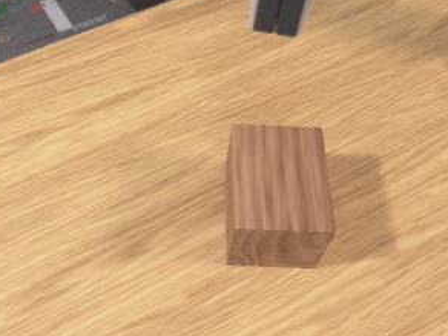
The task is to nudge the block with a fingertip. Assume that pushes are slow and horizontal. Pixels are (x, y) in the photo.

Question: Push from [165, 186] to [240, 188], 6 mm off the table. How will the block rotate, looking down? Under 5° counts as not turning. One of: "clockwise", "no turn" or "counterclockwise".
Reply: clockwise

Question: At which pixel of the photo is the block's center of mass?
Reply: [273, 196]
